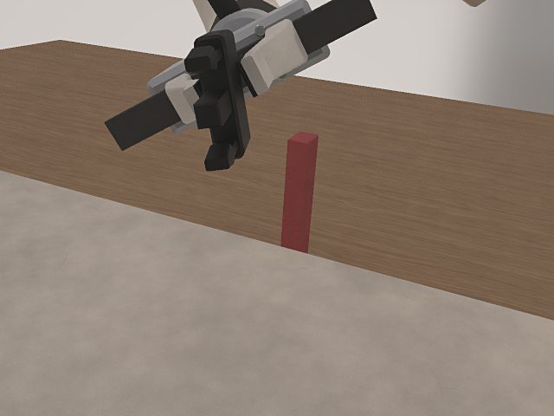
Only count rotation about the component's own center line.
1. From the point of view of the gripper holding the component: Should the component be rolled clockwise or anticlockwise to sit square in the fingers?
Clockwise
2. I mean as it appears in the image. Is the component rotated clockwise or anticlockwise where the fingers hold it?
Clockwise
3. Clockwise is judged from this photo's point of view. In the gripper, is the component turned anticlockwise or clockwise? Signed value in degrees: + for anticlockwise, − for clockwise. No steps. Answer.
-19
